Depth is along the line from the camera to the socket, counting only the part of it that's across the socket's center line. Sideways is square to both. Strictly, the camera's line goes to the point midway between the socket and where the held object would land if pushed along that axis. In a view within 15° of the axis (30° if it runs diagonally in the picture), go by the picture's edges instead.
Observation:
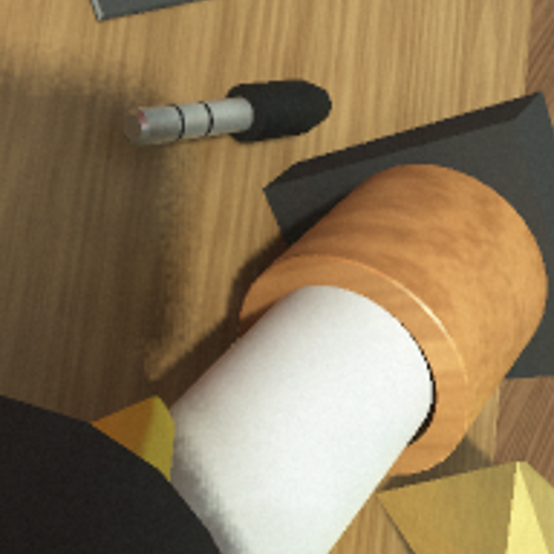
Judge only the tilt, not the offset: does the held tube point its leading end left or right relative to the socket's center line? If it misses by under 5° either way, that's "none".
none

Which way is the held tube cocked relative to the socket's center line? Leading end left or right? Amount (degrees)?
0°

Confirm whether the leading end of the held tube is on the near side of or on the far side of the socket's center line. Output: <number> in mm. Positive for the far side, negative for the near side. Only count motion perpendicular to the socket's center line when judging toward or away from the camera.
-0.8

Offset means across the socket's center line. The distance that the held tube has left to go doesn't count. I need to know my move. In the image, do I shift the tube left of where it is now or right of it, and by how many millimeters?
Right of it, 0.9 mm

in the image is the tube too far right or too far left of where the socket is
too far left
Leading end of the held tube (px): (344, 369)
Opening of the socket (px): (346, 373)
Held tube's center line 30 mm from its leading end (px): (251, 476)
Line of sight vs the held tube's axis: 46°
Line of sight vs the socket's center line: 46°
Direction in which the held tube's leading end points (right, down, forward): [0.53, -0.61, 0.59]
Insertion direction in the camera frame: [0.54, -0.60, 0.59]

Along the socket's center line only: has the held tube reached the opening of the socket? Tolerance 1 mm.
Yes
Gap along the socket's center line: 0.3 mm
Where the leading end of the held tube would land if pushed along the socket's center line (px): (344, 368)
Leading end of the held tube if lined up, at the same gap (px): (345, 374)
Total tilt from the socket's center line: 1°
